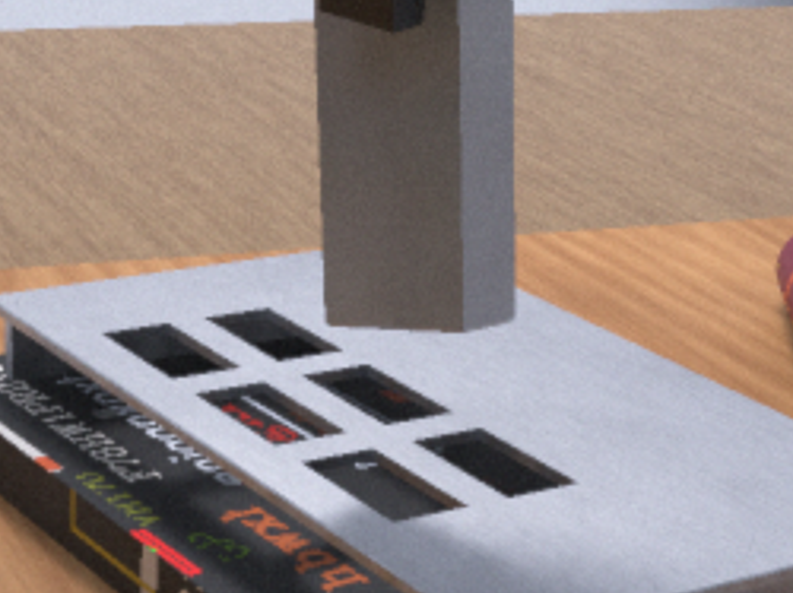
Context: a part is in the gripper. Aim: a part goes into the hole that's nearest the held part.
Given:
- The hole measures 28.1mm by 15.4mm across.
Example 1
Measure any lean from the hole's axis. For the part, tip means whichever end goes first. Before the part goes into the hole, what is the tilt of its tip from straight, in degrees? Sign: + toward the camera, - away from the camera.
+11.5°

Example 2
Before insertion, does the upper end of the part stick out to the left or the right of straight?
left

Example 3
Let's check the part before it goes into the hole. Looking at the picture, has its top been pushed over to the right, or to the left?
Left

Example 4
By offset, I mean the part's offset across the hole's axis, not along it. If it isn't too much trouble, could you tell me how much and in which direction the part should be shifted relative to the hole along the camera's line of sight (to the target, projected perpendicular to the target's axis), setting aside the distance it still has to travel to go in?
4.7 mm away from the camera

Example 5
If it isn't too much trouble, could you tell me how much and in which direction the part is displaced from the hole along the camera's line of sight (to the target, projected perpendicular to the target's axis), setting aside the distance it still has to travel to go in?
4.7 mm toward the camera

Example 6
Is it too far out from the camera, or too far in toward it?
Too far in toward the camera, 4.7 mm.

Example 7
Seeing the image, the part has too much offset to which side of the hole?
The right
